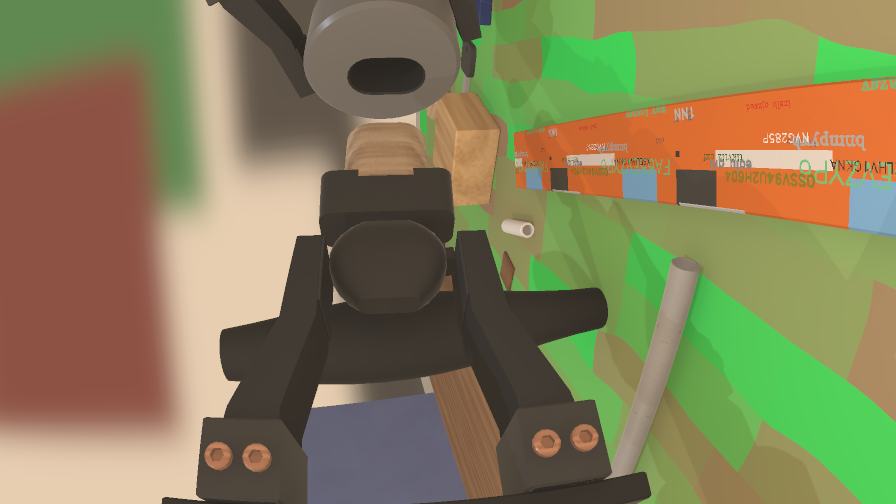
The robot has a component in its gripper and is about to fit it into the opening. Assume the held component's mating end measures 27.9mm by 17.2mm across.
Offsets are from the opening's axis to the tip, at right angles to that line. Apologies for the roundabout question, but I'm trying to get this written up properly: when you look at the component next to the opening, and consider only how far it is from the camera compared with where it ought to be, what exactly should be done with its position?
Move it closer to the camera

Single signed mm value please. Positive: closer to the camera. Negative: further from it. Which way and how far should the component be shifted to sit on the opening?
7.3

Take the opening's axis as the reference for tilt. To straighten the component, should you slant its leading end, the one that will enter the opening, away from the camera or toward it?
toward

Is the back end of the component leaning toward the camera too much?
Yes

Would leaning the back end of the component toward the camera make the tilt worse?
Yes
